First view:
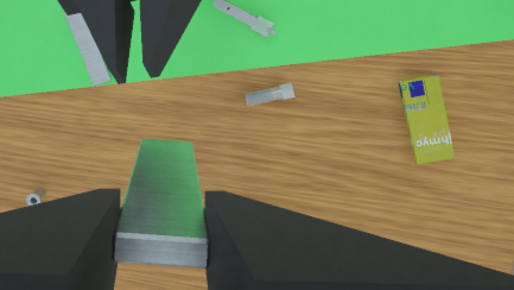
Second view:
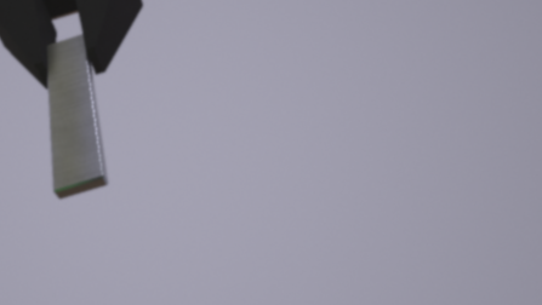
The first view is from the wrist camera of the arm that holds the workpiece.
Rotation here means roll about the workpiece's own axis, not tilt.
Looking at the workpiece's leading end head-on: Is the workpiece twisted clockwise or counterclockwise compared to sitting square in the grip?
counterclockwise
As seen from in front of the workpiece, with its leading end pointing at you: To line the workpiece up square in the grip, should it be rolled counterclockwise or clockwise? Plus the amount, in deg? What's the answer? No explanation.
clockwise, 2 degrees
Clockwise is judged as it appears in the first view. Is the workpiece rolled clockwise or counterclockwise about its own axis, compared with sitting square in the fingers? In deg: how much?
clockwise, 2 degrees
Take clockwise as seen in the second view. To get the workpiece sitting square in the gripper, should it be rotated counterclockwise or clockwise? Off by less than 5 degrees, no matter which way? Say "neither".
neither
